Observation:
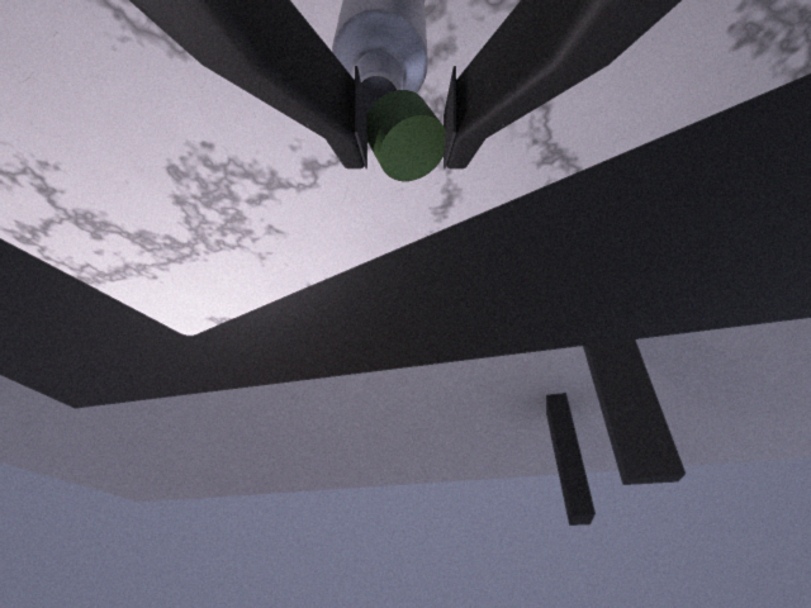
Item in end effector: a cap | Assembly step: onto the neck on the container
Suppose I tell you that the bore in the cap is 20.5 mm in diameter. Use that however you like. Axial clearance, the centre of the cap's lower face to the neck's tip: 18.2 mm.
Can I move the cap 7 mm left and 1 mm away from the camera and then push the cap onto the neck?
Not yet. Tilt the cap's tail end 21° left, pivoting on its leading end. Then make that move, and guide it straight on.

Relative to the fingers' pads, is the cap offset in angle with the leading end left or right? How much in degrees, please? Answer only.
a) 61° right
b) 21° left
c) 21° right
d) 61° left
b

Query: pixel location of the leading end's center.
[396, 124]

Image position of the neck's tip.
[377, 97]

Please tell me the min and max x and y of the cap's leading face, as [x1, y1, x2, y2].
[363, 89, 428, 154]

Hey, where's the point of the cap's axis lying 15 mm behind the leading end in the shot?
[412, 148]

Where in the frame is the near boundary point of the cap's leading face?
[399, 89]

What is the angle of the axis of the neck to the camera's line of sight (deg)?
28°

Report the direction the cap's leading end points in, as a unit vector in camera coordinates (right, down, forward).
[-0.35, -0.76, 0.55]

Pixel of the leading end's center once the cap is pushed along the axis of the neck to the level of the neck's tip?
[397, 96]
